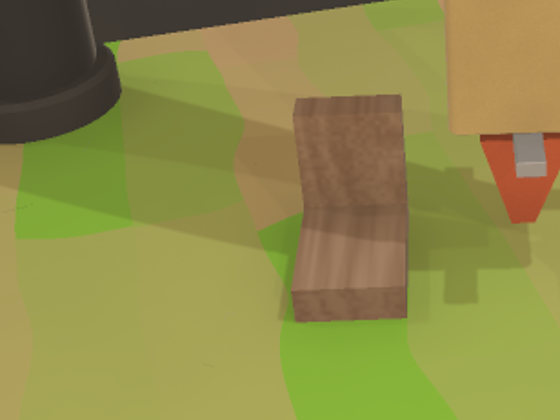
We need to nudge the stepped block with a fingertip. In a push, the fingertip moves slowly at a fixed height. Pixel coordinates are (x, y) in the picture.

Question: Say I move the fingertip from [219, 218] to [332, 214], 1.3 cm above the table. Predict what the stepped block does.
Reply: It slides, and turns clockwise by about 25° (seen from above).
